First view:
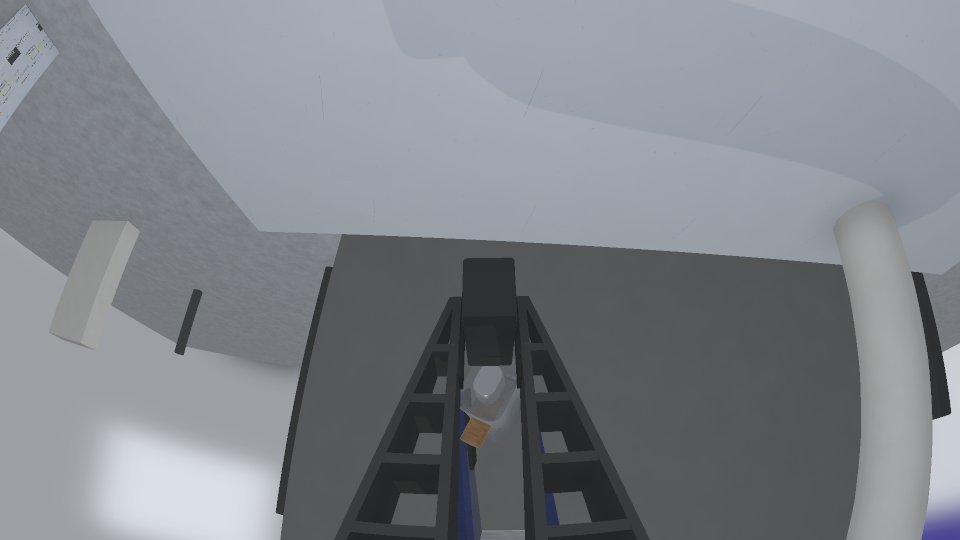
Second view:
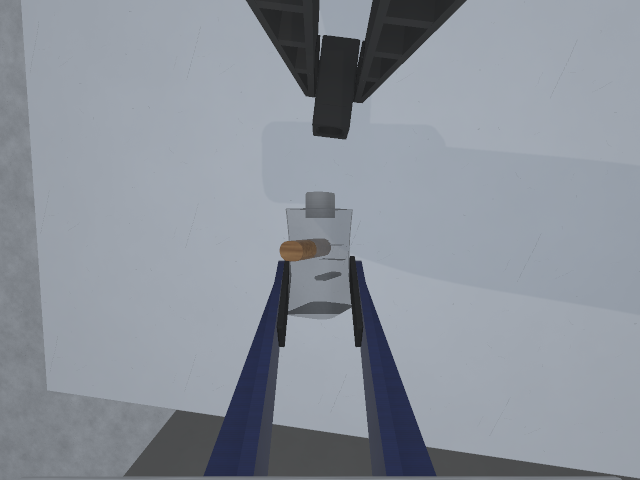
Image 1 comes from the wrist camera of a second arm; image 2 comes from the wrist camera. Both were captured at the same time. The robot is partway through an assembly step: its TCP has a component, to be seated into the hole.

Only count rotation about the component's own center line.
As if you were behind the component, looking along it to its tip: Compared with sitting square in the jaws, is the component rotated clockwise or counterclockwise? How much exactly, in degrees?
27° counterclockwise
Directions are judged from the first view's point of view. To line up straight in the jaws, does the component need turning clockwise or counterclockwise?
counterclockwise
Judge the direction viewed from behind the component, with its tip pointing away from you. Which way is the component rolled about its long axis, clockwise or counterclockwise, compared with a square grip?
counterclockwise
